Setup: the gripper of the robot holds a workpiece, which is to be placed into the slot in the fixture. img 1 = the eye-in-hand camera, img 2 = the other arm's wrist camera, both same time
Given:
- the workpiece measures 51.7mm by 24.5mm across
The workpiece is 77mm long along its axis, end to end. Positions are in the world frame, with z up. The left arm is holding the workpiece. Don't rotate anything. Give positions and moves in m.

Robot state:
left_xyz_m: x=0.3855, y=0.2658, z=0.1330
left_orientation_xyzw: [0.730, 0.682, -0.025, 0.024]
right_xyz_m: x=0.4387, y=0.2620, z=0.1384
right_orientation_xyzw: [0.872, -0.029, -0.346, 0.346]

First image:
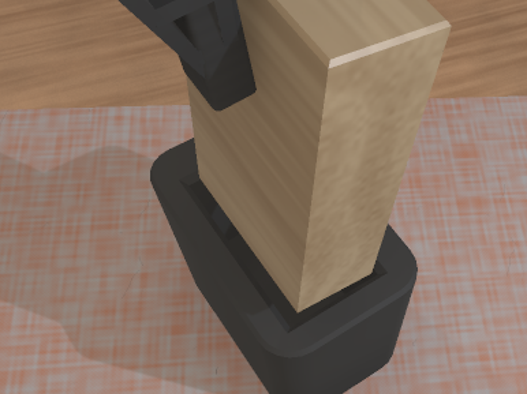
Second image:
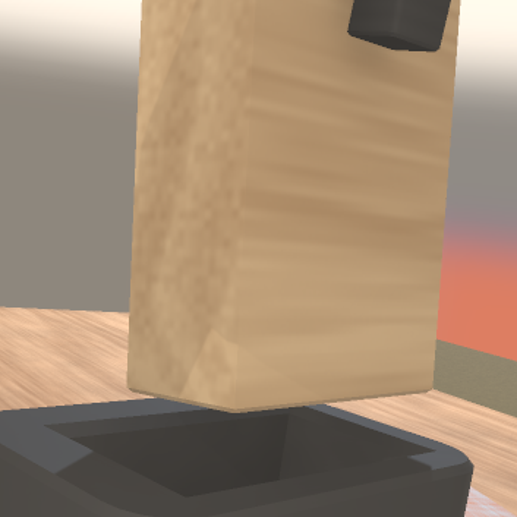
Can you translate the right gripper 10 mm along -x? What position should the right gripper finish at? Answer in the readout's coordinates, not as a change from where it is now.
x=0.4287, y=0.2620, z=0.1384
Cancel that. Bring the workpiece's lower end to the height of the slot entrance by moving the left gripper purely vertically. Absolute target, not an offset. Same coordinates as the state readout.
x=0.3855, y=0.2658, z=0.1246
